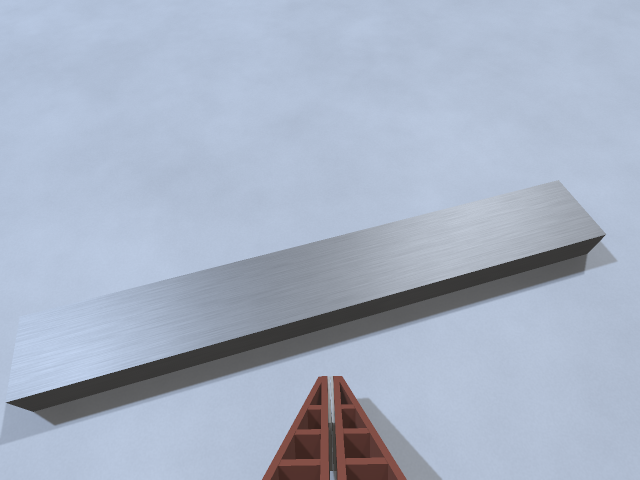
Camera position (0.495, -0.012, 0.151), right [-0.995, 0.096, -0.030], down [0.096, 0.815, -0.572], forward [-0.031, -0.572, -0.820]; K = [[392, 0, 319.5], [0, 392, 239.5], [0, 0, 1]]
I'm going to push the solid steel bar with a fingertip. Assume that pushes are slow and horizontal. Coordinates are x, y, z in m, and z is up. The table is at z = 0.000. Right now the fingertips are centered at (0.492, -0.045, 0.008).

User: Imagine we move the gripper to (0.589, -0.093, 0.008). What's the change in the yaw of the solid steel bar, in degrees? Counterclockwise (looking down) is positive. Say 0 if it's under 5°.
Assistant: -15

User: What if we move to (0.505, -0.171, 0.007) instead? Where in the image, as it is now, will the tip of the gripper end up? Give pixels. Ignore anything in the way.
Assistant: (280, 152)

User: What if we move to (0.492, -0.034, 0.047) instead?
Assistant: (334, 406)
